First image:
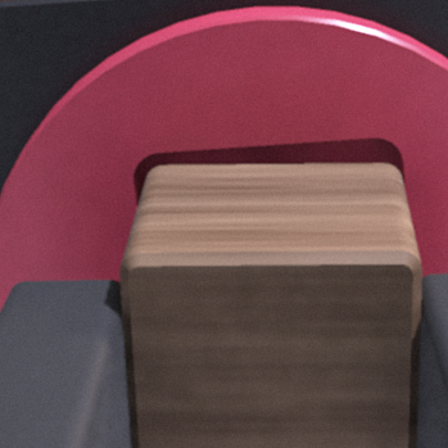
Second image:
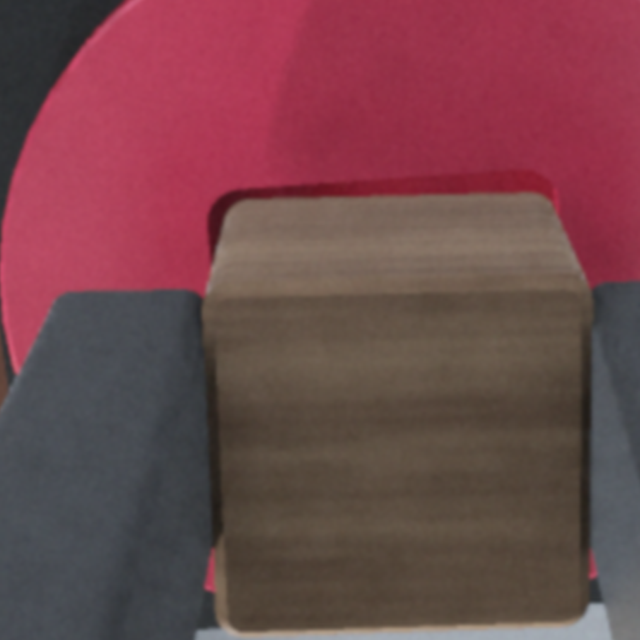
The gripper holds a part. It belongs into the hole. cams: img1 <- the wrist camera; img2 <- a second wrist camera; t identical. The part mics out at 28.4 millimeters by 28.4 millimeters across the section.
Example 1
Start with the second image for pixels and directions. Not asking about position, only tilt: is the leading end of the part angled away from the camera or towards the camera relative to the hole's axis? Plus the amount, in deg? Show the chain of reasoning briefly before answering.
If it were straight, the part would be seen about 25° from end-on
It's seen about 21° from end-on
Its back end leans 25 - 21 = 4° towards the camera, so its leading end points away from the camera
Answer: 4° away
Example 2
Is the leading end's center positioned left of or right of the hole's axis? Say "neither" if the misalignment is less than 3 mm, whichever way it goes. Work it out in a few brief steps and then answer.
Leading end at (392, 348), hole at (392, 341)
Gap along the axis ≈ 1.4 mm
Pushed straight in, it lands at (392, 341)
Its miss has a component of 0.4 px right
Scale that way ≈ 11.22 px/mm
Offset = 0.4 / 11.22 = 0.0 mm
Answer: neither
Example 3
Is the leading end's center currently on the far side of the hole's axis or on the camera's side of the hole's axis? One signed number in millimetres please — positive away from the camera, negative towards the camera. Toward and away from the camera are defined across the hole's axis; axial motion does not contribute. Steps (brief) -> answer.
The second image: leading end at (392, 348), hole at (392, 341)
The first image: leading end at (275, 275), hole at (275, 271)
Let g be the gap along the axis, d the offset away from the second image's camera, and s the offset to the right in the second image
s ≈ 0.0 mm
In the second image it looks 0.6 mm out along the axis: 0.42 g + 0.91 d = 0.6
In the first image it looks 0.5 mm out along the axis: 0.39 g - 0.92 d - 0.01 s = 0.5
Solving: g = 1.4 mm, d = 0.0 mm
Answer: 0.0
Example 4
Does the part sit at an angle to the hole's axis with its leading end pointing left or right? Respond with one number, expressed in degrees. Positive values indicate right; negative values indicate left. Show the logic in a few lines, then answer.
Leading end at (392, 348)
20 mm back along its center line: (399, 444)
If it were straight, that would be at (394, 462)
The difference has a component of 5.9 px right
At about 13.13 px/mm, that's 5.9 / 13.13 = 0.4 mm
Its back end leans asin(0.4 / 20) = 1° that way, so its leading end points left
Answer: -1
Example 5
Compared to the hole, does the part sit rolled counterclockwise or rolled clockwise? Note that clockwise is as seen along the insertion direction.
clockwise
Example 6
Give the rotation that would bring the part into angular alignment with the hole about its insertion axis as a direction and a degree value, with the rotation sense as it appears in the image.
anticlockwise 3 deg
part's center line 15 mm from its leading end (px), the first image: (273, 342)
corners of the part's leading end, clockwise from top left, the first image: (154, 170), (393, 167), (389, 375), (165, 376)
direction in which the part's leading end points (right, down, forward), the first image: [0.01, -0.36, 0.93]
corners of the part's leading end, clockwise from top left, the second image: (236, 207), (543, 199), (542, 483), (247, 492)
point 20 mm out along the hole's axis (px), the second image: (393, 452)
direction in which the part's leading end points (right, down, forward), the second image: [-0.03, -0.21, 0.98]
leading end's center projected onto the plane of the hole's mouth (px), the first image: (275, 271)
